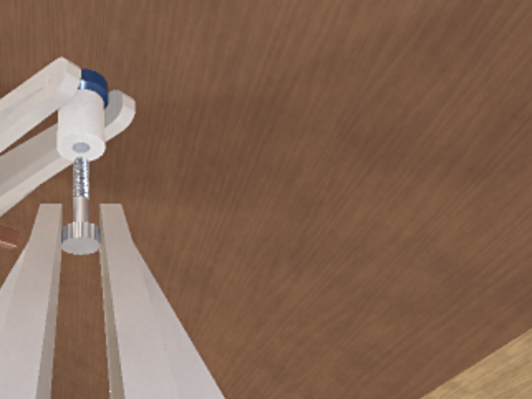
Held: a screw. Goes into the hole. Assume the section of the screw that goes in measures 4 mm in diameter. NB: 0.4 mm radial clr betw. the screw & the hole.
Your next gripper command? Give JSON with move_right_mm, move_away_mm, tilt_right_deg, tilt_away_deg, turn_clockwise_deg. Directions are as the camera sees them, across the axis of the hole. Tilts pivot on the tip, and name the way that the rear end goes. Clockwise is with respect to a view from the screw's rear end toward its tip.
{"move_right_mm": 0.0, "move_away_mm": 0.0, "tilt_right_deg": 0, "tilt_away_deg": 0, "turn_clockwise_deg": 0}
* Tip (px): [81, 160]
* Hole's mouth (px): [81, 147]
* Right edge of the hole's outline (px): [90, 147]
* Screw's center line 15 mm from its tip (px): [80, 209]
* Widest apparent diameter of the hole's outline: 18 px
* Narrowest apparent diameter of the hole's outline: 11 px
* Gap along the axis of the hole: 4.2 mm
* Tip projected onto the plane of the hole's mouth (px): [81, 147]
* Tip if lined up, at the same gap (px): [81, 160]
